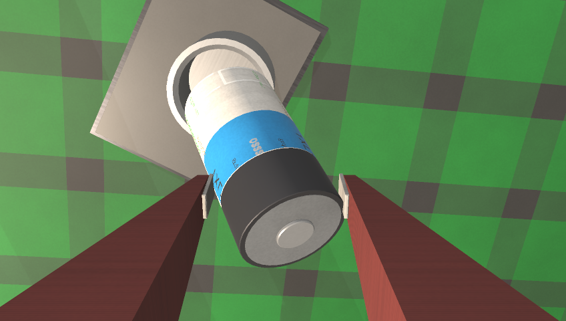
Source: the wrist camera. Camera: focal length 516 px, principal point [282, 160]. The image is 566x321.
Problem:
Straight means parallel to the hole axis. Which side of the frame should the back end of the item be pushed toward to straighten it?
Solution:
Left
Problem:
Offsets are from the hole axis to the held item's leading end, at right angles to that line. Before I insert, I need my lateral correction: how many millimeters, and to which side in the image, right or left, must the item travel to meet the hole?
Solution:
6.2 mm, left
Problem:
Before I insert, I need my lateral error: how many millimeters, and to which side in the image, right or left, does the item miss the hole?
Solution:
6.2 mm, right
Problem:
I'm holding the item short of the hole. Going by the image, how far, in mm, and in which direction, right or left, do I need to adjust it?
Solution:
6.2 mm, left
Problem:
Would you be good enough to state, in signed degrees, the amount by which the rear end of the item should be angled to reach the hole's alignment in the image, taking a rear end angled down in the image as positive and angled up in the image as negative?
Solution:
-24°
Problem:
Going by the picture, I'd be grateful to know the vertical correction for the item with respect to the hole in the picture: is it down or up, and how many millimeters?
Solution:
Down, 1.1 mm
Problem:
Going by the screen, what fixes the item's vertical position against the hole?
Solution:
Bring it lower
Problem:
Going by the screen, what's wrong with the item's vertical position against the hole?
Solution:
It's high
